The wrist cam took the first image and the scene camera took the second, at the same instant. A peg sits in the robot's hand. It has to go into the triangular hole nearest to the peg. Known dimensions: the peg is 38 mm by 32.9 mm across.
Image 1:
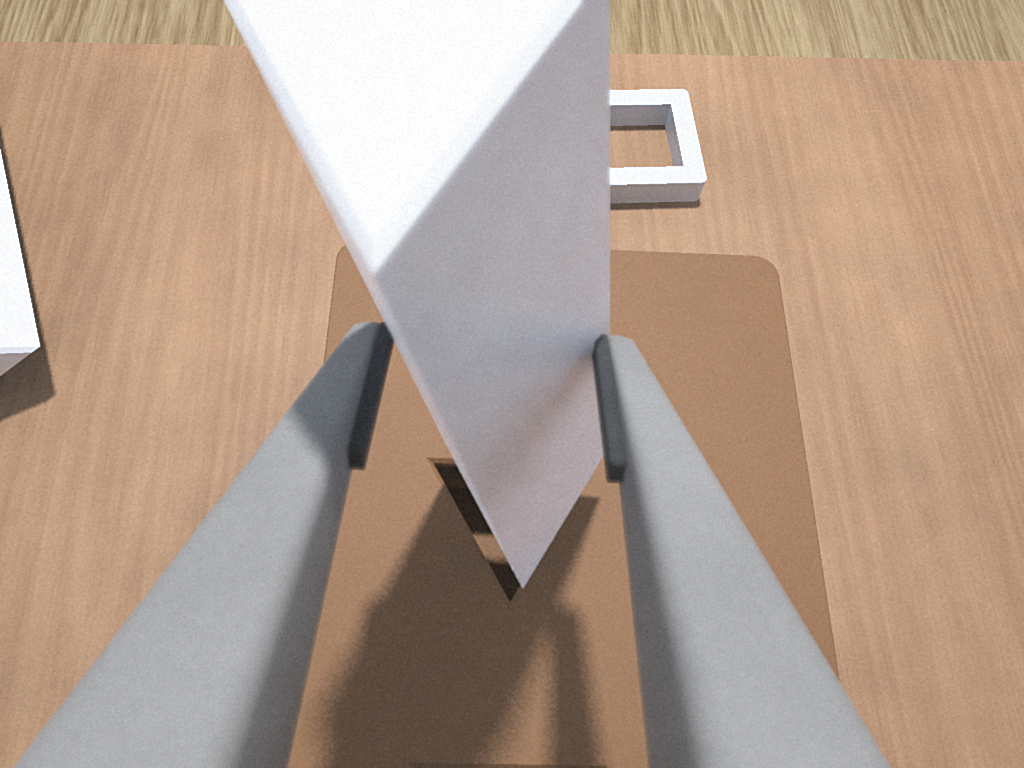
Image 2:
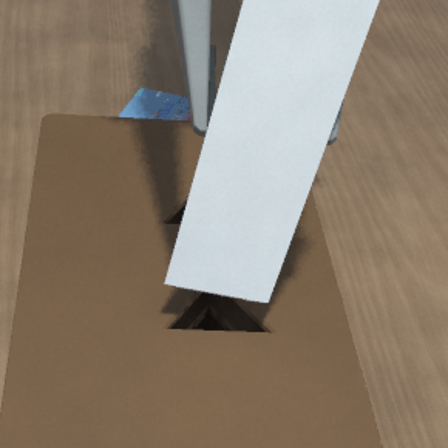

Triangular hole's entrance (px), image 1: (511, 507)
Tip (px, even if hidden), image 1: (526, 492)
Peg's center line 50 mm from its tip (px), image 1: (500, 406)
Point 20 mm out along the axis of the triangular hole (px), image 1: (516, 479)
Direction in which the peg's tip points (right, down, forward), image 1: [0.10, 0.41, 0.91]
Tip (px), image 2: (214, 278)
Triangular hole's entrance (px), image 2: (217, 309)
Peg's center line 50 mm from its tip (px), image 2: (253, 156)
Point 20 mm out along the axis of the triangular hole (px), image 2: (223, 266)
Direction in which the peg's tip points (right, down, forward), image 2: [-0.23, 0.75, 0.61]
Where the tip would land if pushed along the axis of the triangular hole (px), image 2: (210, 308)
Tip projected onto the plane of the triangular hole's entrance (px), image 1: (522, 510)

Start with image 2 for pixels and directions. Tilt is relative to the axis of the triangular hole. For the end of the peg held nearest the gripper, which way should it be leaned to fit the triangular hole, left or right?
left

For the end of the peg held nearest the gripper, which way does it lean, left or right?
right

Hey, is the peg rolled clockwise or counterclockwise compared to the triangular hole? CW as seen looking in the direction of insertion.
Clockwise

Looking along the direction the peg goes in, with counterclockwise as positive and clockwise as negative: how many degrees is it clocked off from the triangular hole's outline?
-1.5°

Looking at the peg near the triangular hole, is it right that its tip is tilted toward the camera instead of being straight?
Yes

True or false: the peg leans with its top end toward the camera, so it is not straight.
False

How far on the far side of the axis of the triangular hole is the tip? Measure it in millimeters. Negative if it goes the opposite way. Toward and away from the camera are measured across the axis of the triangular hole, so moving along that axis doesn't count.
0.3
